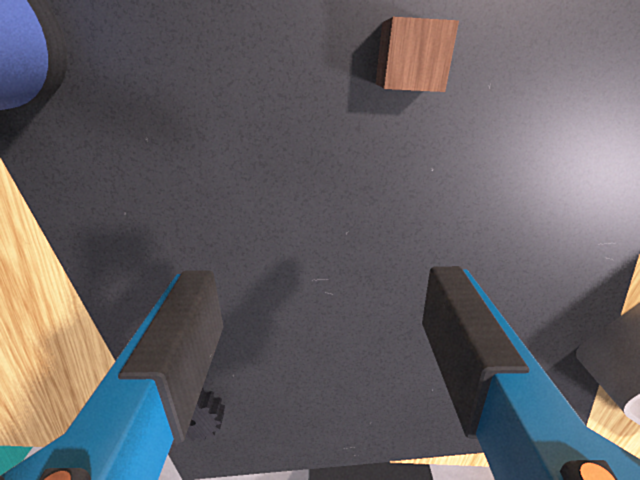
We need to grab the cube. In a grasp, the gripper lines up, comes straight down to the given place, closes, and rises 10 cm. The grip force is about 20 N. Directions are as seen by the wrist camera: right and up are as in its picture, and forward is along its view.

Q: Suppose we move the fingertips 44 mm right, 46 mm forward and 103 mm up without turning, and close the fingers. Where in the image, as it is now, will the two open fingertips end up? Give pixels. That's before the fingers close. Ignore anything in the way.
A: [343, 56] and [490, 53]

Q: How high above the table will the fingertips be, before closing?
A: 22 mm

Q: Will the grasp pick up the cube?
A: Yes
